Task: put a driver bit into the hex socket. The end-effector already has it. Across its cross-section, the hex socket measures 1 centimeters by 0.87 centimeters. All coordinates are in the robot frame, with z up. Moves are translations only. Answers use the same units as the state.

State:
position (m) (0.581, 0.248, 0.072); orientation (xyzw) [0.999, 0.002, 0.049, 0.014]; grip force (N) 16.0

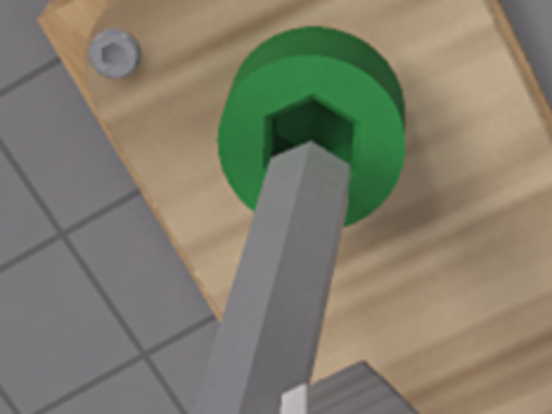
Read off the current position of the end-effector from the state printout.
(0.581, 0.248, 0.072)
